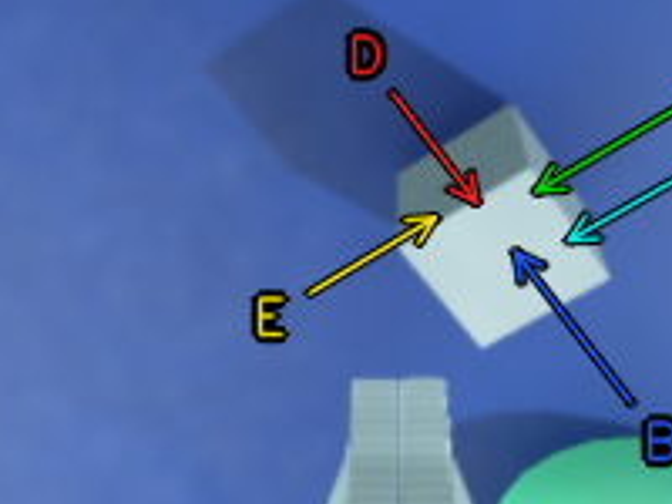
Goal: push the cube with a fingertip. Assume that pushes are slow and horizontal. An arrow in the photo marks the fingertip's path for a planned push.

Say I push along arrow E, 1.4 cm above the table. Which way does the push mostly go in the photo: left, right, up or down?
right

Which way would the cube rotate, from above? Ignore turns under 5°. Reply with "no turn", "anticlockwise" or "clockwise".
clockwise
